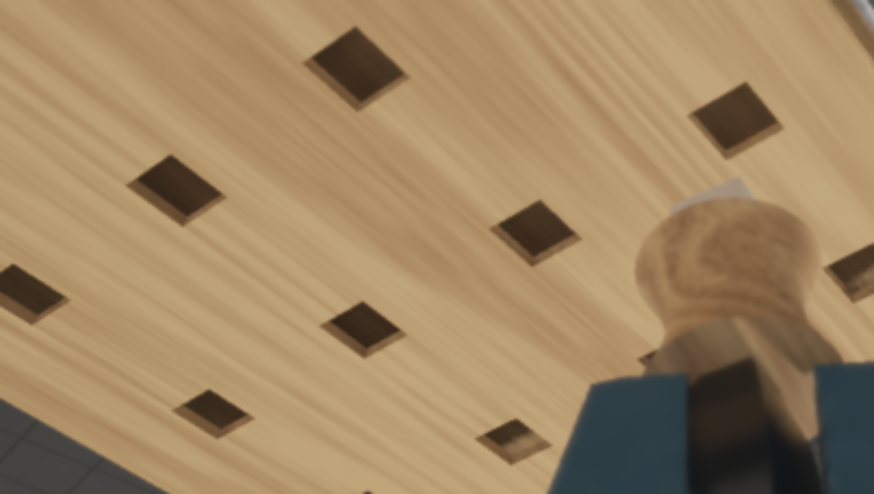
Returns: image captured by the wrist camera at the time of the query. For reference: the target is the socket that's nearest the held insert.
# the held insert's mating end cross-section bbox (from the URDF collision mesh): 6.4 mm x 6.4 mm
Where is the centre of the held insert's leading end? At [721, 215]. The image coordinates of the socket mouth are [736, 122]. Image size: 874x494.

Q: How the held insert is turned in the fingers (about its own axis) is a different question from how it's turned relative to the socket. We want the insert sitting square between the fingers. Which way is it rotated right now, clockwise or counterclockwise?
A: Right now it's rotated counterclockwise, by 23°.

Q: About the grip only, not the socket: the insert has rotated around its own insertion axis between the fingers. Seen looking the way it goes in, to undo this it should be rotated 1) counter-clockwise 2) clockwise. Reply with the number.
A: 2

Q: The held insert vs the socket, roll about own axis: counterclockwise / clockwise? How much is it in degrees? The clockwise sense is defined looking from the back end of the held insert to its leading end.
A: 8° clockwise

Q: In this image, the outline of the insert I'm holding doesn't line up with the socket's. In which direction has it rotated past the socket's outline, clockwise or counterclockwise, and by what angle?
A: Clockwise, 8°.

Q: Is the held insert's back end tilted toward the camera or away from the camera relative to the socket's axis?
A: toward

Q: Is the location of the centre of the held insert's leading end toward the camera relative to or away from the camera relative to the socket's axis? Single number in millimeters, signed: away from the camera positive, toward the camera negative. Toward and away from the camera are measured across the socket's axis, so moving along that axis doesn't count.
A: -2.8

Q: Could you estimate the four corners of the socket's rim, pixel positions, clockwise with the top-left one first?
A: [686, 115], [746, 81], [785, 128], [726, 161]

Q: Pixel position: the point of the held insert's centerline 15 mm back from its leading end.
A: [738, 347]

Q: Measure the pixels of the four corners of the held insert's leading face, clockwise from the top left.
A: [669, 204], [740, 174], [772, 226], [704, 254]

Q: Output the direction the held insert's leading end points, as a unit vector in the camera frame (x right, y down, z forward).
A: [-0.08, -0.61, 0.79]

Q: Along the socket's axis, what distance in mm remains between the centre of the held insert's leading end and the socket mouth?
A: 16.4 mm

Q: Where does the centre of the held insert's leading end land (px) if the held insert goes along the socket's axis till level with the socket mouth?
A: [716, 100]

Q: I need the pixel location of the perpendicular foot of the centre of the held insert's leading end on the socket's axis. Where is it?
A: [744, 238]
